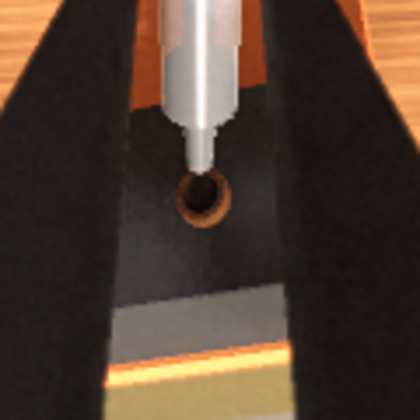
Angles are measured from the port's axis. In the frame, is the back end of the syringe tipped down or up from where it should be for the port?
up

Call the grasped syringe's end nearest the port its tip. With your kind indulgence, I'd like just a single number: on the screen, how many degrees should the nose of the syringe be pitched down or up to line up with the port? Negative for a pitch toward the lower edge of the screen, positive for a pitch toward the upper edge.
+24.5°

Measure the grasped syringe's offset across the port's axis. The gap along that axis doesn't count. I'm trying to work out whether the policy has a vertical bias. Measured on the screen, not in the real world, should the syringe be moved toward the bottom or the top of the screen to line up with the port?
Bottom

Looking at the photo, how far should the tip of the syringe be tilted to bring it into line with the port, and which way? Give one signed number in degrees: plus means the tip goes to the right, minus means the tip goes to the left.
16.9°

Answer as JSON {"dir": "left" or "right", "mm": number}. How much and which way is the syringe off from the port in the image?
{"dir": "right", "mm": 1.5}
